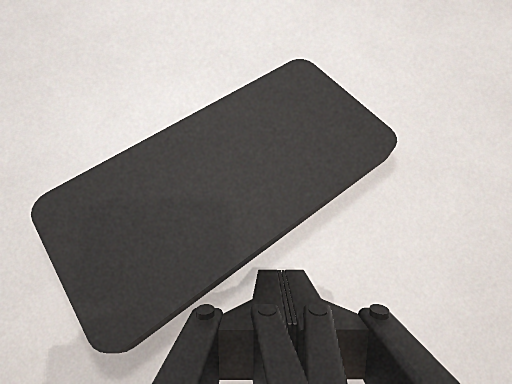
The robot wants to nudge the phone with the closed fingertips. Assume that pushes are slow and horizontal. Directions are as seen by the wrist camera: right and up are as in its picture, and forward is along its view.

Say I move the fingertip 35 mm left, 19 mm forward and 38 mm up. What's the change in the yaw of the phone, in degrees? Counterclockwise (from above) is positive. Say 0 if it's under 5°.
-30

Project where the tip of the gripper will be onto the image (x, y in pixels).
(189, 178)

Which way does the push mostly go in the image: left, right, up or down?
up

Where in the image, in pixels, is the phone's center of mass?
(227, 175)

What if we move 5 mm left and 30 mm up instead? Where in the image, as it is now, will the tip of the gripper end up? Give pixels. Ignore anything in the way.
(267, 199)

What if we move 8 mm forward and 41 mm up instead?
(279, 170)
